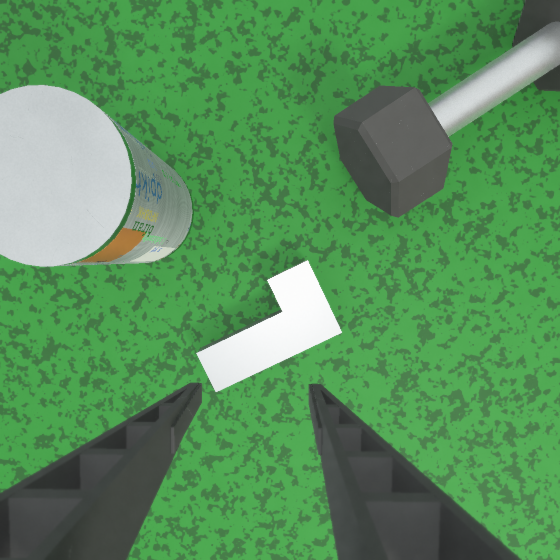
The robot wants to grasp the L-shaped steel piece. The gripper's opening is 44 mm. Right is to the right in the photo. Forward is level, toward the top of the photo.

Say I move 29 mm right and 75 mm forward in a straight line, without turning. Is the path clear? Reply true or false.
true
